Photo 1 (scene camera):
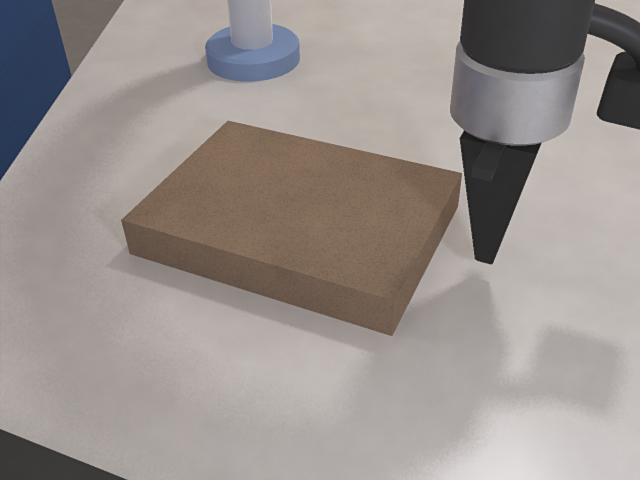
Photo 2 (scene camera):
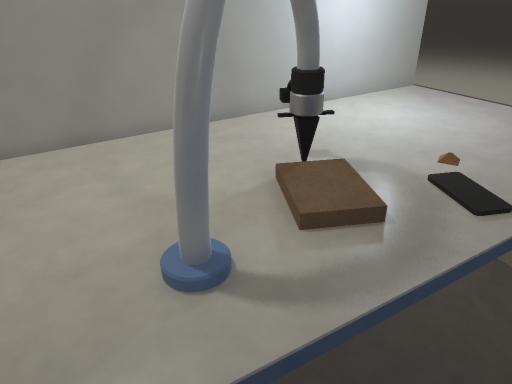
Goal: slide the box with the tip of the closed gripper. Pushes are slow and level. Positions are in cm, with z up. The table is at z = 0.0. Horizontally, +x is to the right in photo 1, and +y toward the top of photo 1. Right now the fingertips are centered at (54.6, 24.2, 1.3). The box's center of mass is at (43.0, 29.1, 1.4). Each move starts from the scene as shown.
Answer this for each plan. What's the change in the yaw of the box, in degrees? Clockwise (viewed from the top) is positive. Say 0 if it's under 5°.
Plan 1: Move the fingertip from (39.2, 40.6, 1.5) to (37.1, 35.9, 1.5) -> -13
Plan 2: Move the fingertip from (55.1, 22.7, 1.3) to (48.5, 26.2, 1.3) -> 0
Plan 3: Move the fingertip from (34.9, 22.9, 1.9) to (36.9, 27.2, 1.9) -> 10
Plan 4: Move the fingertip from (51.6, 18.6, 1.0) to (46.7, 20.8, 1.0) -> 8
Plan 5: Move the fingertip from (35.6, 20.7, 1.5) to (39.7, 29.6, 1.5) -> 18
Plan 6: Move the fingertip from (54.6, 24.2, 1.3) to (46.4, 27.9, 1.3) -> 0
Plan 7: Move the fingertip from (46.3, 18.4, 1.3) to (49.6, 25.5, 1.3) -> -26
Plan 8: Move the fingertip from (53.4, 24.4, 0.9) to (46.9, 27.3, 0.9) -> 0
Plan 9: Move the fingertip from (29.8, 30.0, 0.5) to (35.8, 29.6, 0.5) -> 0
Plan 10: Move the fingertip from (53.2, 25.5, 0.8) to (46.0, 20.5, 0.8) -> 21
